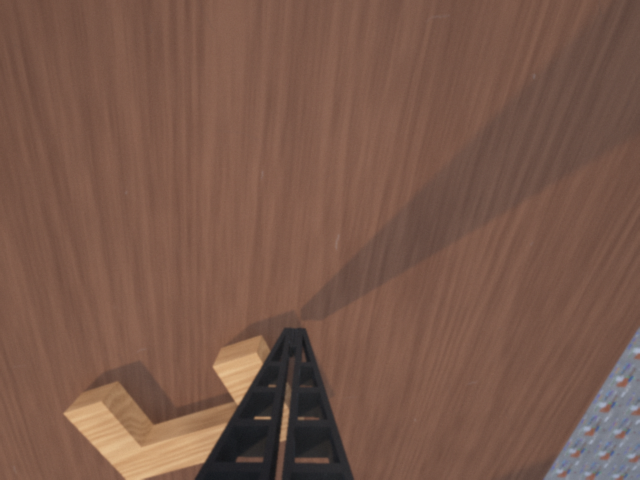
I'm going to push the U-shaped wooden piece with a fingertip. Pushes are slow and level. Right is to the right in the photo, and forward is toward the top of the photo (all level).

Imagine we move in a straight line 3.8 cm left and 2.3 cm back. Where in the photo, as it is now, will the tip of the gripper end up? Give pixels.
[229, 367]

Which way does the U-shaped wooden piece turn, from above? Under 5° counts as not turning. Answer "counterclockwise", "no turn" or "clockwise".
counterclockwise

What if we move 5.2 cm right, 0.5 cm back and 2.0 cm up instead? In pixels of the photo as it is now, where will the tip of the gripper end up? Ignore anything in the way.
[399, 367]

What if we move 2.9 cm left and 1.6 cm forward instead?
[238, 308]
